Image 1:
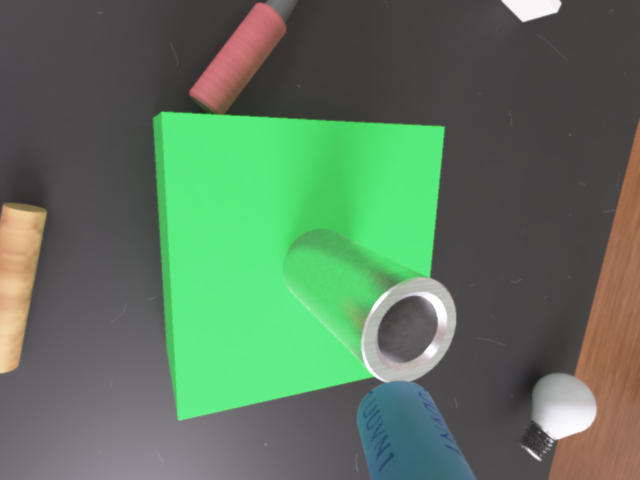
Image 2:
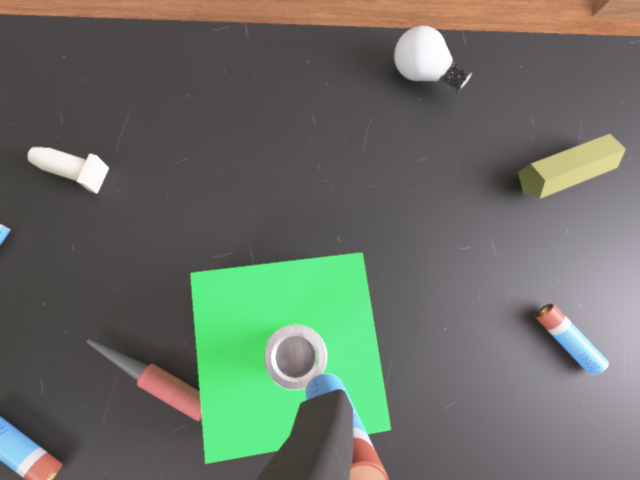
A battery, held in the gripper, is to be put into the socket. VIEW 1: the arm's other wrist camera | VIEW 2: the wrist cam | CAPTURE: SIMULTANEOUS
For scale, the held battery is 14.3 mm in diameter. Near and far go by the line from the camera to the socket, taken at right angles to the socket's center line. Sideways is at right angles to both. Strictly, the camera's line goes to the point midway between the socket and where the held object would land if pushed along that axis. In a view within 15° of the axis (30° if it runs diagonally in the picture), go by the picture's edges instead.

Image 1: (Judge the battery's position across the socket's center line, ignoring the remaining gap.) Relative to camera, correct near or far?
Far
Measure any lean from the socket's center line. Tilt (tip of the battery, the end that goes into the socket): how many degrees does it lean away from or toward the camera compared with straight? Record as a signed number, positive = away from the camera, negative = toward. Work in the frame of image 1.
14°
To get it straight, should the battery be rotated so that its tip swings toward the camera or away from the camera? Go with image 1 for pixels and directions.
Toward the camera
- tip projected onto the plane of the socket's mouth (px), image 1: (359, 375)
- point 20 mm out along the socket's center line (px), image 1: (480, 380)
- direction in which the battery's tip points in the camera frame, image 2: [-0.17, -0.12, 0.98]
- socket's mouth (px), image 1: (412, 332)
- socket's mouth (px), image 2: (295, 356)
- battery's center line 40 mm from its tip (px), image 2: (351, 463)
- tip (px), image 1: (395, 413)
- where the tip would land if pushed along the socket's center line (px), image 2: (319, 387)
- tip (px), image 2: (324, 391)
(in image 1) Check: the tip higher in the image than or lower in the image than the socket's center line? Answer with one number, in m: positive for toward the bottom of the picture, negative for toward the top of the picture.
0.0143
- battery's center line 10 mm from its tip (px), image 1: (411, 454)
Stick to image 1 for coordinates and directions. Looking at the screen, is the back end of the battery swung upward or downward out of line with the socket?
downward
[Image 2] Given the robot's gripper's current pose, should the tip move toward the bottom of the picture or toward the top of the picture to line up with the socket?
up
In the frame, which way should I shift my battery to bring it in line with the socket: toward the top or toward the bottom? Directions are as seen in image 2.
top
